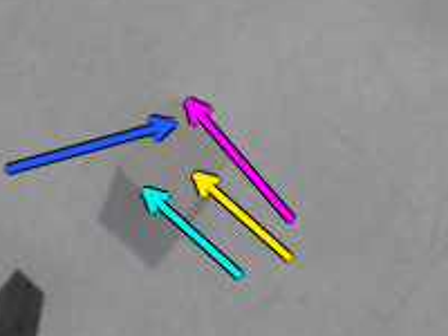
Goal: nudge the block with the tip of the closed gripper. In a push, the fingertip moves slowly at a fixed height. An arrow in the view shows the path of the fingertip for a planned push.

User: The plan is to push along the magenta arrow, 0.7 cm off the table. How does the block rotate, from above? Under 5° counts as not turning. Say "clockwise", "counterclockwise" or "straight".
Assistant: counterclockwise
